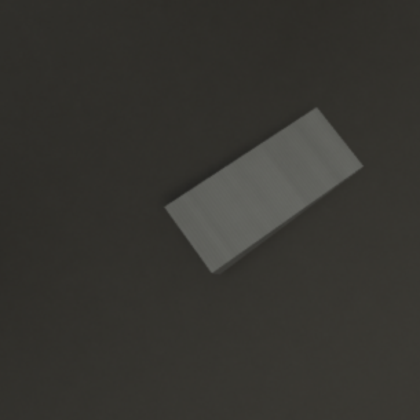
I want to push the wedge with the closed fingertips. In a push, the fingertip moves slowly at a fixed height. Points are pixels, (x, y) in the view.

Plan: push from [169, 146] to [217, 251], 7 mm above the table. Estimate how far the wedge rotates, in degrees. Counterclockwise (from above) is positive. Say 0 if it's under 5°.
40
